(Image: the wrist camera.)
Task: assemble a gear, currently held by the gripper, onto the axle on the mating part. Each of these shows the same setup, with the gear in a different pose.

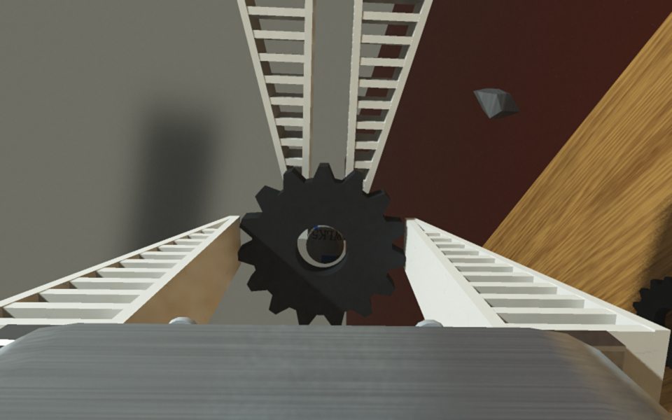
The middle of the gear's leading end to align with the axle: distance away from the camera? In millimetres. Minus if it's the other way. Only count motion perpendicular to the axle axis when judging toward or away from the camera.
+2.6
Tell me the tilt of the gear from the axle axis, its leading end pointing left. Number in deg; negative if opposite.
-1
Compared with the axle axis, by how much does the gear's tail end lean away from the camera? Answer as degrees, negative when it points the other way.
+3
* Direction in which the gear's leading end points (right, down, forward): [0.02, -0.24, 0.97]
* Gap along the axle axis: 4.8 mm

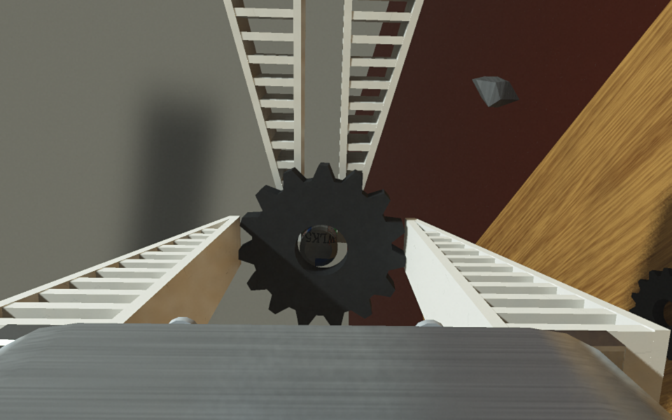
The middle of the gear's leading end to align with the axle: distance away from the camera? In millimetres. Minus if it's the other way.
+3.6
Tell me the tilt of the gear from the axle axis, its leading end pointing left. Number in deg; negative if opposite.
-3
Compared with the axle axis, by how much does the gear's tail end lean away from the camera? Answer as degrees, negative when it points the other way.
0
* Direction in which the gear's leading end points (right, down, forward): [0.05, -0.22, 0.97]
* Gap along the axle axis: 3.2 mm

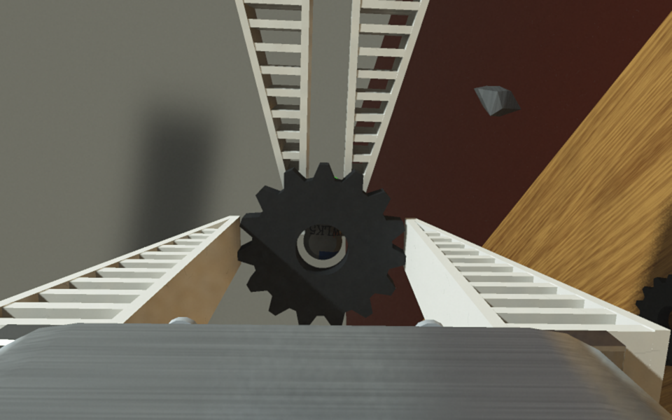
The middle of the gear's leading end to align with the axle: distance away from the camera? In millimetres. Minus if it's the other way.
0.0
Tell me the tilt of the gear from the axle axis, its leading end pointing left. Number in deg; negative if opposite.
0
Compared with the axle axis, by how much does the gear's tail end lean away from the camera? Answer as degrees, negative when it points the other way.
0
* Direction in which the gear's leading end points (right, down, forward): [0.00, -0.20, 0.98]
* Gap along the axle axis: 1.0 mm

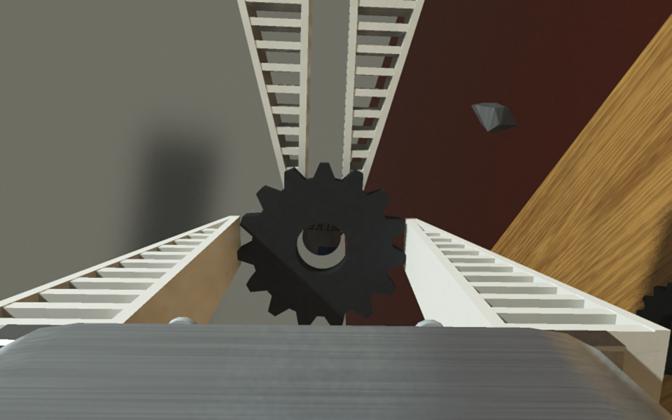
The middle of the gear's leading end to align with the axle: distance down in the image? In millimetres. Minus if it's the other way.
-1.6
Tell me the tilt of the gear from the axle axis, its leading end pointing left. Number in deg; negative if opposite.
0
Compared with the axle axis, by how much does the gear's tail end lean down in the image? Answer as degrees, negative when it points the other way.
0
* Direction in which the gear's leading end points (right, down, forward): [-0.01, -0.14, 0.99]
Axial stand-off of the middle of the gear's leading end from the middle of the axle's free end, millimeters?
Can't tell exactly from nearly end-on: roughly 0 to 17 mm. A look from the side would help.
